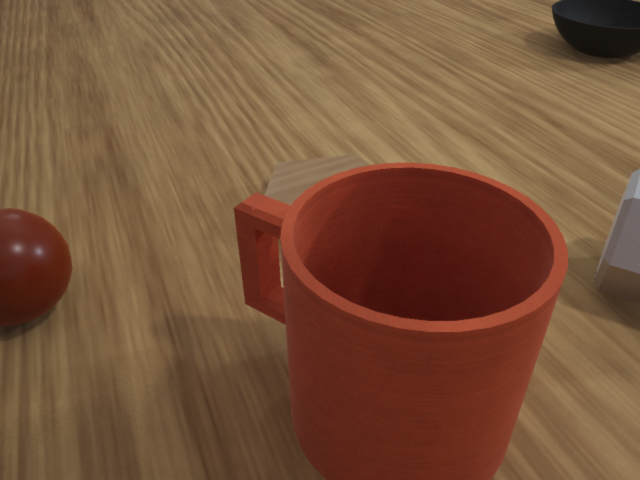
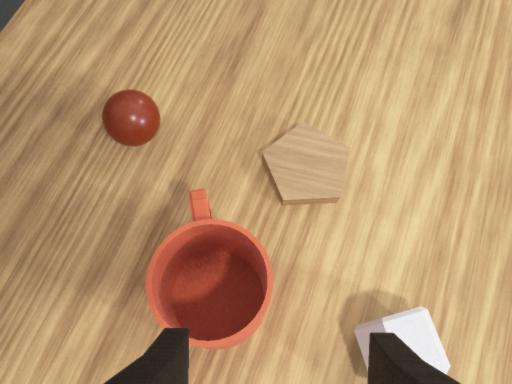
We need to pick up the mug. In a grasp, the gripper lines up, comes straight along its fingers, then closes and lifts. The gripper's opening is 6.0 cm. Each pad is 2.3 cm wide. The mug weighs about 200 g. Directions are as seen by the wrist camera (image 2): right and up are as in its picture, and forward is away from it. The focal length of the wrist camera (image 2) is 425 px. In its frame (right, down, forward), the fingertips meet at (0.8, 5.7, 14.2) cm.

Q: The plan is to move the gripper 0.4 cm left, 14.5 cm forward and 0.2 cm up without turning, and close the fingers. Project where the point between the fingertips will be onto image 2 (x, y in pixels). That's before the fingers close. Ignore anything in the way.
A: (261, 273)

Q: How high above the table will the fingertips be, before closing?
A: 5.9 cm

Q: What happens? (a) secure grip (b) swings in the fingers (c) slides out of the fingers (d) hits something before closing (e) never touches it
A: a
